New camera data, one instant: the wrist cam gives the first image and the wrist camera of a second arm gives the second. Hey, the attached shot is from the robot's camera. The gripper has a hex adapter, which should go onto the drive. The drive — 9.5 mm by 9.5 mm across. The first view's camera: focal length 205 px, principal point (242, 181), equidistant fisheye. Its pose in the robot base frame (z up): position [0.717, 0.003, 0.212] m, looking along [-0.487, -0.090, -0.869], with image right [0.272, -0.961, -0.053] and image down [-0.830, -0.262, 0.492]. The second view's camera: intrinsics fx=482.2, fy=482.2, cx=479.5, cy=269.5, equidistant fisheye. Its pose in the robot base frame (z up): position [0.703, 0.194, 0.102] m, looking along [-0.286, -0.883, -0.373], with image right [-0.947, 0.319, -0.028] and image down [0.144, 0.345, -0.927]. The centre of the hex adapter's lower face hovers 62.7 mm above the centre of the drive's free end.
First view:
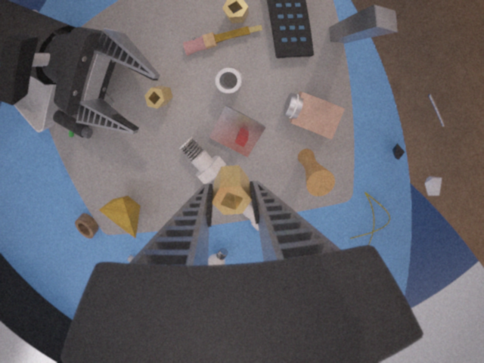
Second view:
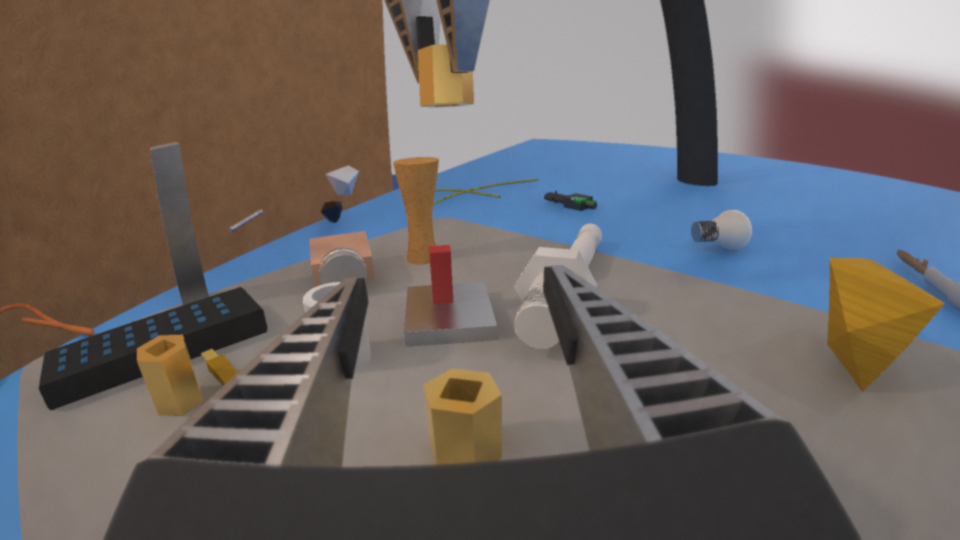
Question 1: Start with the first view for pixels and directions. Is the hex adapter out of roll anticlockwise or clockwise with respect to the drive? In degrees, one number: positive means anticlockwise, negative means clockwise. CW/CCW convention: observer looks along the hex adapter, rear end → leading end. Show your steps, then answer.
Across its leading end, its midline runs from (217, 173) to (244, 183)
Matched to the drive, that would run from (217, 172) to (244, 184)
So it's rolled about 1° anticlockwise
Answer: 1
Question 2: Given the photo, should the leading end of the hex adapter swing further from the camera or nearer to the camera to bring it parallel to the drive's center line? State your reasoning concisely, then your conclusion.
Leading end at (231, 178)
20 mm back along its center line: (231, 197)
If it were straight, that would be at (228, 195)
The difference has a component of 1.1 px further from the camera
At about 1.45 px/mm, that's 1.1 / 1.45 = 0.8 mm
Its rear end leans asin(0.8 / 20) = 2° that way, so its leading end points nearer to the camera
Answer: Further
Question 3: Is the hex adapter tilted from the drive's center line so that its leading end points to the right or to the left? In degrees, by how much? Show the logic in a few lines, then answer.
Leading end at (231, 178)
20 mm back along its center line: (231, 197)
If it were straight, that would be at (228, 195)
The difference has a component of 3.9 px to the right
At about 1.75 px/mm, that's 3.9 / 1.75 = 2.2 mm
Its rear end leans asin(2.2 / 20) = 6° that way, so its leading end points to the left
Answer: 6° left
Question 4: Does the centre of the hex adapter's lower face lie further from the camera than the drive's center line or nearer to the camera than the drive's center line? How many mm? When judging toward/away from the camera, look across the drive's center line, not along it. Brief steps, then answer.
The first view: leading end at (231, 178), drive at (241, 140)
The second view: leading end at (447, 105), drive at (439, 248)
Let g be the gap along the axis, d the offset away from the first view's camera, and s the offset to the right in the first view
s ≈ -2.2 mm
In the first view it looks 25.2 mm out along the axis: 0.32 g + 0.95 d + 0.02 s = 25.2
In the second view it looks 59.1 mm out along the axis: 0.94 g + 0.1 d + 0.31 s = 59.1
Solving: g = 63.0 mm, d = 5.3 mm
Answer: 5.3 mm further
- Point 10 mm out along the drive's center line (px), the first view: (240, 144)
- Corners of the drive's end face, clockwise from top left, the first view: (239, 134), (248, 138), (243, 147), (234, 142)
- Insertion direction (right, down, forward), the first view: [0.05, -0.49, 0.87]
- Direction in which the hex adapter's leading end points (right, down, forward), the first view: [-0.05, -0.54, 0.84]
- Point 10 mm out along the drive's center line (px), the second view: (438, 227)
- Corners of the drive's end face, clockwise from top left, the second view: (429, 246), (449, 244), (450, 251), (429, 253)
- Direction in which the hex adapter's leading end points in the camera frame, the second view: [0.04, 0.96, 0.26]
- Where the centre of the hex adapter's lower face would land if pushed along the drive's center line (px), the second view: (453, 248)
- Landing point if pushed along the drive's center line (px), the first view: (238, 146)
